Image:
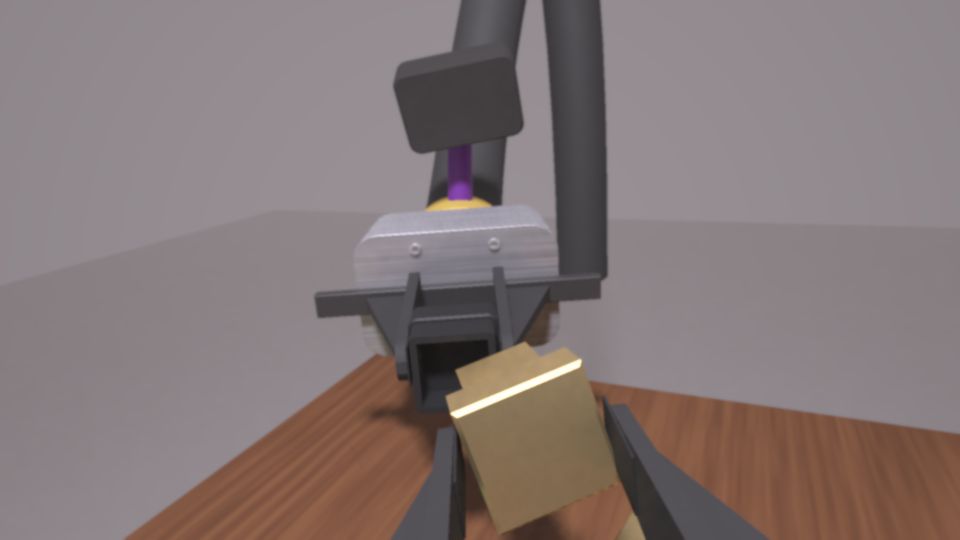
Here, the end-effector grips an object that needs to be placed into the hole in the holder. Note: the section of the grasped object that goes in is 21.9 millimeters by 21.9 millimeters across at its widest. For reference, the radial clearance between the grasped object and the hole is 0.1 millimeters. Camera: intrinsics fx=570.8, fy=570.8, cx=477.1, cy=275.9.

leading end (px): (503, 389)
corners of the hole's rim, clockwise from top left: (416, 344), (488, 339), (492, 403), (422, 408)
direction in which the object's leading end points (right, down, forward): [-0.14, -0.11, 0.98]
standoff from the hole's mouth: 11 mm
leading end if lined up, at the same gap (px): (454, 391)
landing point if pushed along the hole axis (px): (501, 372)
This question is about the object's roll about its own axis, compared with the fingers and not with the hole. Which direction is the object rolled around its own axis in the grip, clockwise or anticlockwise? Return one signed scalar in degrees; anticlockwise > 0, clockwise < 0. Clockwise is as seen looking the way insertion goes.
12
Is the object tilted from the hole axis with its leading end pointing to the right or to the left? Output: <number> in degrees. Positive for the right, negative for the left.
-8
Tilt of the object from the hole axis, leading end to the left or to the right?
left
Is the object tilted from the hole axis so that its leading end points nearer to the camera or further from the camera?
further
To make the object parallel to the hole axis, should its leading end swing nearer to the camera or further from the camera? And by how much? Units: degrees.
10 degrees nearer
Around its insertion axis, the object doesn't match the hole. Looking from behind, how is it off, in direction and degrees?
Counter-clockwise by 16°
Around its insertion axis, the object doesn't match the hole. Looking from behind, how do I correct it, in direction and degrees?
Clockwise by 16°
